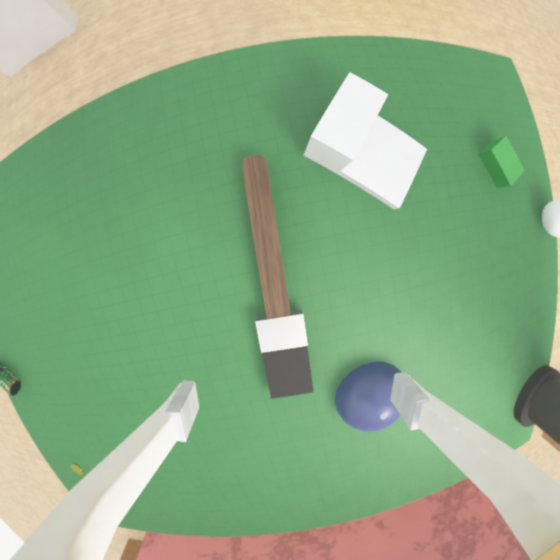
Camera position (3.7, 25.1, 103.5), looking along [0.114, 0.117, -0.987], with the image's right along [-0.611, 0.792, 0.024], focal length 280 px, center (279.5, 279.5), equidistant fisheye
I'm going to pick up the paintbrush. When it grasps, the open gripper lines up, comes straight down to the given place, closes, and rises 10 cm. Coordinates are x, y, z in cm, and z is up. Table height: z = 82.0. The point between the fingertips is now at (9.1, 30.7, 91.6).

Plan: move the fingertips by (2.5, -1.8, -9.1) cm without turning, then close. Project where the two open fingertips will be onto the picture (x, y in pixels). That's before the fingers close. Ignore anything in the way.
(191, 342) and (313, 341)

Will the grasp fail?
No.
